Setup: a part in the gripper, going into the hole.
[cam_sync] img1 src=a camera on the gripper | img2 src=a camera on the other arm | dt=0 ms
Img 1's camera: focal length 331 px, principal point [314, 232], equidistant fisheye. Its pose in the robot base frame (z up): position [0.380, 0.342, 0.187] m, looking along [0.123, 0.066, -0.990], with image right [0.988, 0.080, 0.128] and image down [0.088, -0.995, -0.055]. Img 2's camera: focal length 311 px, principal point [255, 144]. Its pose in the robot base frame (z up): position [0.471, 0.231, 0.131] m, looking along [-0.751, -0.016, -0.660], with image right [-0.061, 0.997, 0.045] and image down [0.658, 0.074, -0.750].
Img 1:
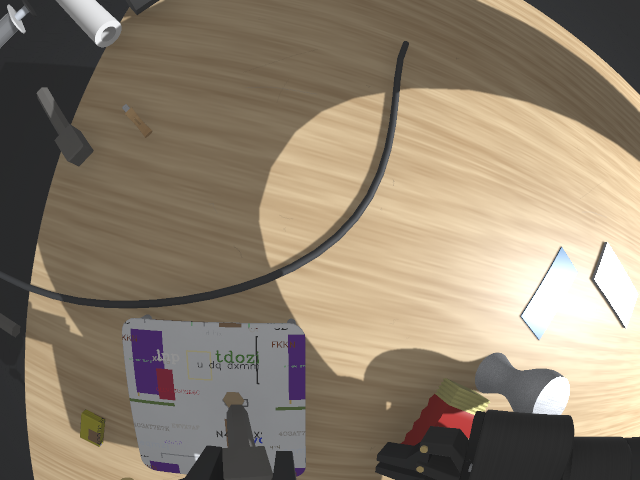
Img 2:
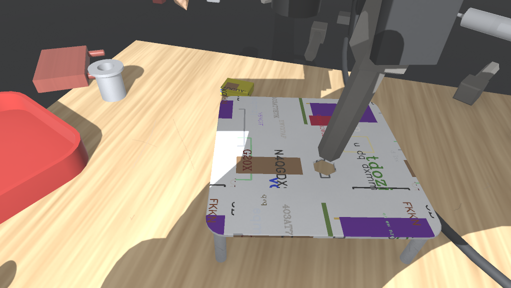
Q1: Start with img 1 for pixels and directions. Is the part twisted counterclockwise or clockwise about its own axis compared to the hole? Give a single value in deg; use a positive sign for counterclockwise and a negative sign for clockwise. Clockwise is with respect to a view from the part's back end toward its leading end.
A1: +0.2

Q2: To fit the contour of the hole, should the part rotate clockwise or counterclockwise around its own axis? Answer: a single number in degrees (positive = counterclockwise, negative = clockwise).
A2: -0.2

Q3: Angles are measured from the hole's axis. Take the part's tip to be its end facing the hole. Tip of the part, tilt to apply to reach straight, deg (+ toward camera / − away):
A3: 6.7°

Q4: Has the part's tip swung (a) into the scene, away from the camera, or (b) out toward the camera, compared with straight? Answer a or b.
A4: a

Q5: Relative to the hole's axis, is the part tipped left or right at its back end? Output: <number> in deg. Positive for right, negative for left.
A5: +6.9
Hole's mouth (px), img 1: [233, 401]
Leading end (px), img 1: [236, 412]
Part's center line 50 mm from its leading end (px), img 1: [245, 464]
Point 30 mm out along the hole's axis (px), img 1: [226, 429]
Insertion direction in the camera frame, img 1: [-0.13, 0.06, 0.99]
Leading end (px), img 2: [328, 152]
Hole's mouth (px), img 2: [324, 166]
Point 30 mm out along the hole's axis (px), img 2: [338, 114]
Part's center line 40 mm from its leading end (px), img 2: [363, 80]
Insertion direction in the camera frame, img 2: [-0.04, 0.75, 0.66]
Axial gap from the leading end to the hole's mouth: 11 mm
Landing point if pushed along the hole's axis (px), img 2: [323, 170]
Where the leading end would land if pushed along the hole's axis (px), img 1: [238, 402]

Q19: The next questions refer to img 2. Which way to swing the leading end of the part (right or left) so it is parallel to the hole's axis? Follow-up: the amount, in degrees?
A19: Right, 7.4°
